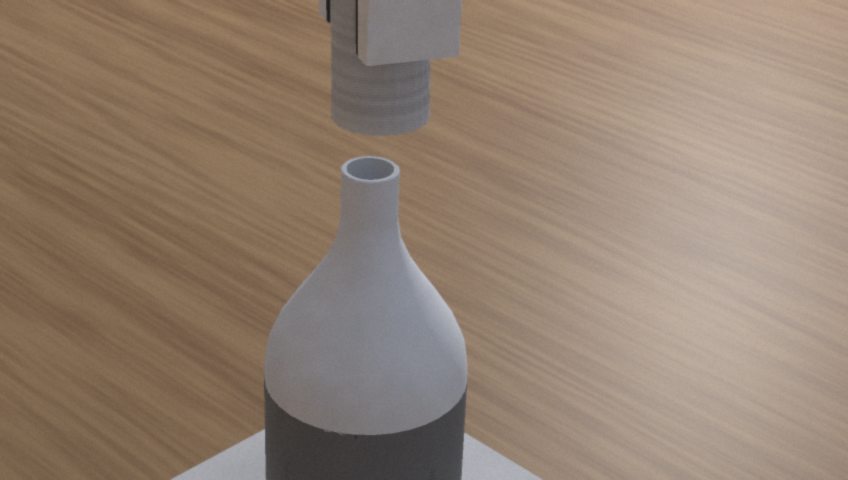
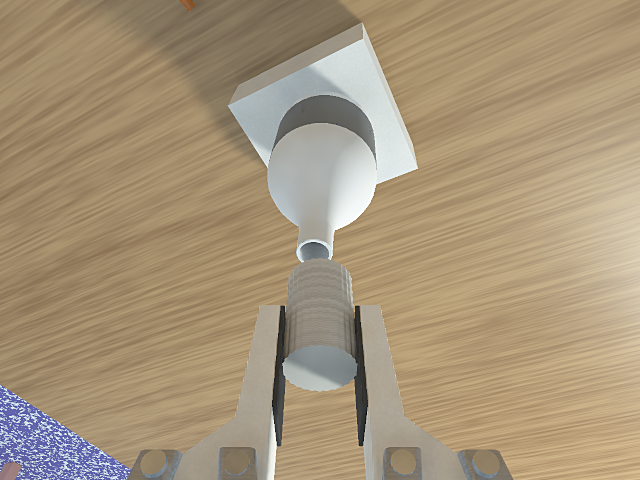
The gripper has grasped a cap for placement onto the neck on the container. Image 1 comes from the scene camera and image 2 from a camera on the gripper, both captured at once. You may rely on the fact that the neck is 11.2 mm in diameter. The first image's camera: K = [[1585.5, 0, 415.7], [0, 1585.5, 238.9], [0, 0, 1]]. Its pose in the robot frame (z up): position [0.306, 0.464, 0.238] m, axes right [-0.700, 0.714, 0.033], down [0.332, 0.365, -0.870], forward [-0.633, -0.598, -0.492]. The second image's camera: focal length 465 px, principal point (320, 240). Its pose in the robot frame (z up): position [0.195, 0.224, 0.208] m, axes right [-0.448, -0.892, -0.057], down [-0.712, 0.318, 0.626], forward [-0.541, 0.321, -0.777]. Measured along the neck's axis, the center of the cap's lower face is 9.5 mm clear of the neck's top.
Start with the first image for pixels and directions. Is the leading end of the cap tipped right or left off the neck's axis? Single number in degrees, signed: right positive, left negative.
1

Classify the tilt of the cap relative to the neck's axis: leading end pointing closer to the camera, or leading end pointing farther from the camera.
closer

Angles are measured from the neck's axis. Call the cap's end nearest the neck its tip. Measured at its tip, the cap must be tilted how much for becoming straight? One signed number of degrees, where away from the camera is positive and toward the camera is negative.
+3°

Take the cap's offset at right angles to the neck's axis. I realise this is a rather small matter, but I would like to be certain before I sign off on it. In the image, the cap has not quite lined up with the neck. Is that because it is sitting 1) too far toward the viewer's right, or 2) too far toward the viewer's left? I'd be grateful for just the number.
1

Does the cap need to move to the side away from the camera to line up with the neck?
No

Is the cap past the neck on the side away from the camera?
Yes
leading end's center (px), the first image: (380, 117)
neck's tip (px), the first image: (370, 168)
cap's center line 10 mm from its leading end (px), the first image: (380, 67)
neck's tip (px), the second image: (314, 253)
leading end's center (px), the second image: (319, 281)
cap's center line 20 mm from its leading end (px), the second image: (319, 335)
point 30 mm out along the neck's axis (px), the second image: (306, 330)
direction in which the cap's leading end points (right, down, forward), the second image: [0.00, -0.63, 0.78]
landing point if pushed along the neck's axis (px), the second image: (321, 260)
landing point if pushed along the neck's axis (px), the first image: (379, 161)
